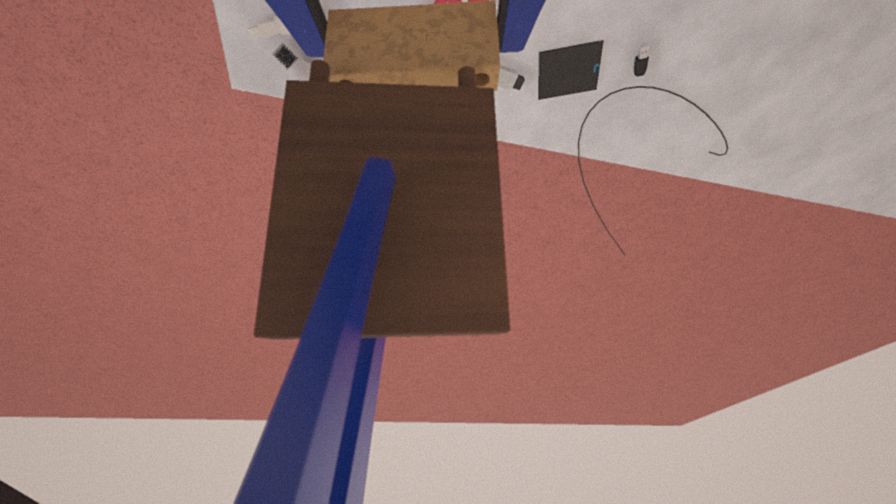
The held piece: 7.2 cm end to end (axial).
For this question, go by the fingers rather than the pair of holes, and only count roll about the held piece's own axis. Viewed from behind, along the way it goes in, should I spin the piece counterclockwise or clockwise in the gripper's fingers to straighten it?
counterclockwise
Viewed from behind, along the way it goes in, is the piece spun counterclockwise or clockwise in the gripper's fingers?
clockwise
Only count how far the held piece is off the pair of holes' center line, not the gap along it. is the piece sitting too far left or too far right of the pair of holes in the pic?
too far left
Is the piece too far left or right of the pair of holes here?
left
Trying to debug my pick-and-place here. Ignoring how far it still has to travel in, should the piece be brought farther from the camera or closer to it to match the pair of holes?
Farther
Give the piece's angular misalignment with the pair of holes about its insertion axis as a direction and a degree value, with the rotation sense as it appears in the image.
clockwise 7 deg
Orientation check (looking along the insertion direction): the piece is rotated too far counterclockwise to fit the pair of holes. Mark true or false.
False
